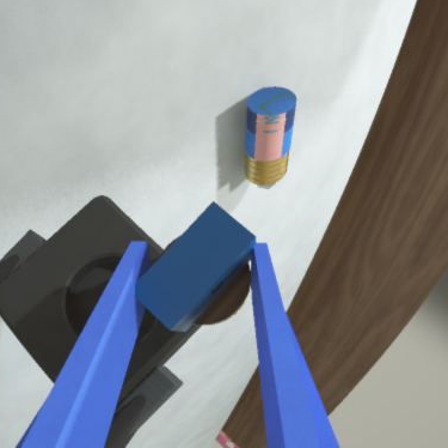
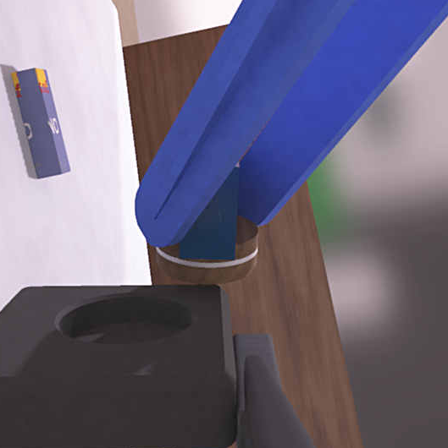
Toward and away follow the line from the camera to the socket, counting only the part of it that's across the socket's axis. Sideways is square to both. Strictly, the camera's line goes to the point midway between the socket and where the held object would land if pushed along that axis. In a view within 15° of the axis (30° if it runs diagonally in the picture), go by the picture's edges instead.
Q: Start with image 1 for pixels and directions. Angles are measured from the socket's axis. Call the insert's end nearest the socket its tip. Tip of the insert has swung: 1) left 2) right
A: 2
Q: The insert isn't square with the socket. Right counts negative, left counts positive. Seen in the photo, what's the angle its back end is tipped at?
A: 7°
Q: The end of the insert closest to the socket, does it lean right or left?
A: It leans right.
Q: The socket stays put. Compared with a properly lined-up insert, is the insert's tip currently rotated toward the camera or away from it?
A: The tip is rotated 4° away from the camera.
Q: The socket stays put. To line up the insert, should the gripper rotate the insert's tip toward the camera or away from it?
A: Rotate the tip 4° toward the camera.
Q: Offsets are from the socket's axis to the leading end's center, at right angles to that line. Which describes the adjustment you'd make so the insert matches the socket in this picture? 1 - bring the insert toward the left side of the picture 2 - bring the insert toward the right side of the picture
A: 1
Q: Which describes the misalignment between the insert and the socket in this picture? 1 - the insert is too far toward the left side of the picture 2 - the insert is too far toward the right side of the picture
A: 2
